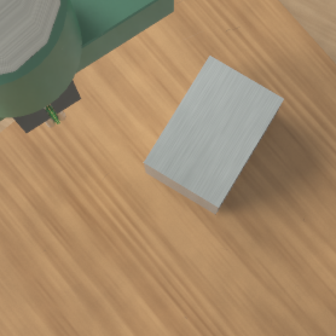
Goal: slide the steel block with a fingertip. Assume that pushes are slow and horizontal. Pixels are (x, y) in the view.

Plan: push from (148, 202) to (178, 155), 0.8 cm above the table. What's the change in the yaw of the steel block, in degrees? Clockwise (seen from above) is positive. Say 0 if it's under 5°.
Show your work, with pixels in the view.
In the view, it goes mostly up.
The center of mass is at (212, 137).
The push's line passes left of the center of mass.
Pushing up, left of the center of mass, turns it clockwise.
Answer: 16
